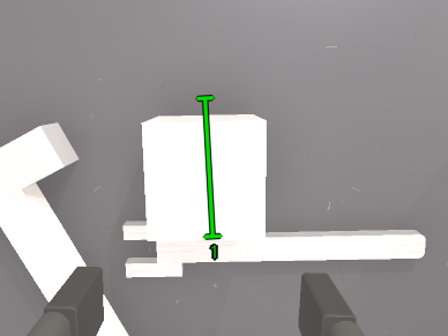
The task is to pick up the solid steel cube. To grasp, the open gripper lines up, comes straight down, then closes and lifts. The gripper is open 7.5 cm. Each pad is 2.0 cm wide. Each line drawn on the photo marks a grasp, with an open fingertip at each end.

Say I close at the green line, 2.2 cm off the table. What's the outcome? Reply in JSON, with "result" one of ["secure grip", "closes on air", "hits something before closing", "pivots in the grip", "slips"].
{"result": "secure grip"}
